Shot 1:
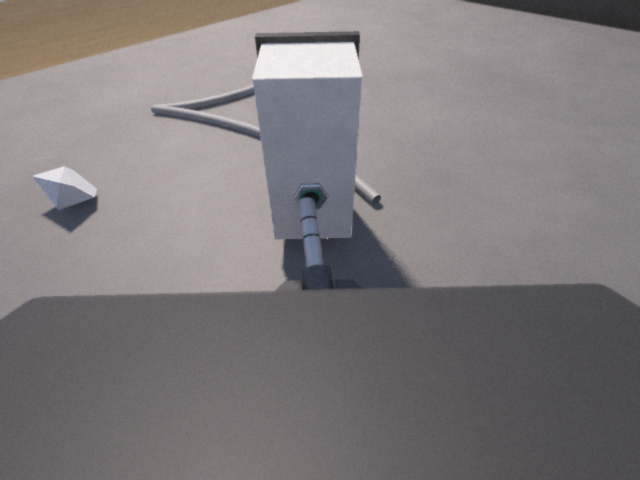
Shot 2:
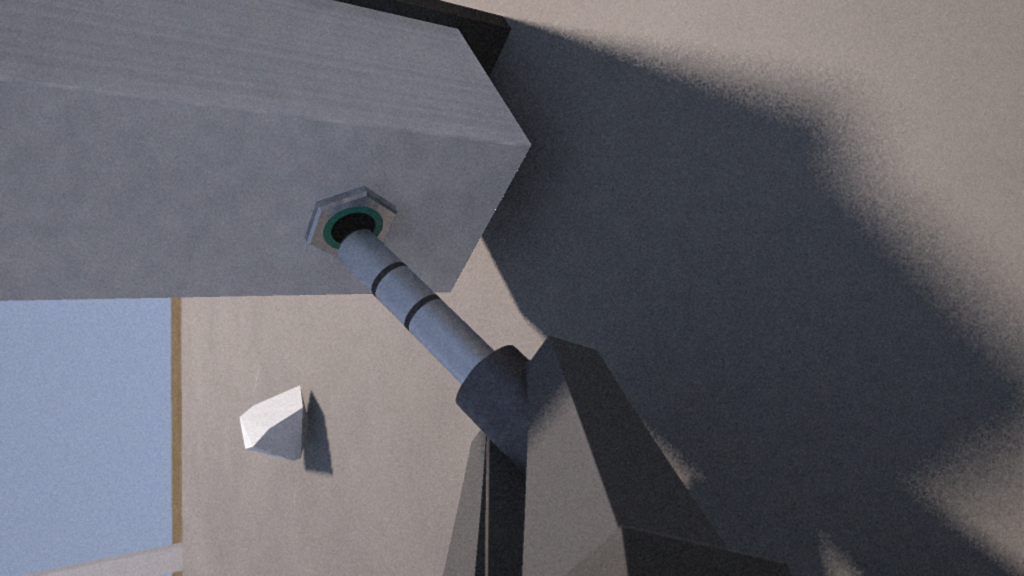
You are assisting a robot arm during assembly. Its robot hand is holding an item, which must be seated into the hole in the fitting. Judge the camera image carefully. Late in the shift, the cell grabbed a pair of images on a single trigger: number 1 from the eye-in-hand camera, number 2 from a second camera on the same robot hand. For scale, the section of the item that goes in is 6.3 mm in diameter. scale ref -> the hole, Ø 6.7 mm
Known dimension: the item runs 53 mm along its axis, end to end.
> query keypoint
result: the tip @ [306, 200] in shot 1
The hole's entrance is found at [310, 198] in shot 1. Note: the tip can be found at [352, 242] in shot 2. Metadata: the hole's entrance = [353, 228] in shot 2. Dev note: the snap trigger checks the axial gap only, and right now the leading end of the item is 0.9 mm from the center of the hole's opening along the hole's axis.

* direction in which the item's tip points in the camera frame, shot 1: [-0.14, -0.90, 0.42]
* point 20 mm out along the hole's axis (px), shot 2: [393, 333]
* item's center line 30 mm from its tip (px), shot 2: [486, 375]
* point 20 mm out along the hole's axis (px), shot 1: [311, 233]
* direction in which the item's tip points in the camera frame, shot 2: [-0.69, -0.62, 0.38]
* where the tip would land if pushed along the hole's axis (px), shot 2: [350, 238]
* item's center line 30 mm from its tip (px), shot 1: [316, 270]

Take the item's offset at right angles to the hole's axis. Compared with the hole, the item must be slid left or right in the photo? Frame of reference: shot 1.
Right

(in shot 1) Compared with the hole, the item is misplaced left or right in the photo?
Left
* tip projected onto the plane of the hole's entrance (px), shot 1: [306, 198]

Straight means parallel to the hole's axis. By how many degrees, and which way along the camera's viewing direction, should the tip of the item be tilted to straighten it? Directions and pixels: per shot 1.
20° away from the camera

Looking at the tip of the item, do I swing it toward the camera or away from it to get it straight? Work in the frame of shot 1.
Away

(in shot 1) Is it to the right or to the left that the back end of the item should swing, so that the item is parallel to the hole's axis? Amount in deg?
left, 7°

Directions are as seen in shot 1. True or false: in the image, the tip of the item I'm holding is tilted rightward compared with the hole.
False

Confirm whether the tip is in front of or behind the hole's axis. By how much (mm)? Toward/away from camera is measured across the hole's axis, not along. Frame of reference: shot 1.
behind, 0.1 mm
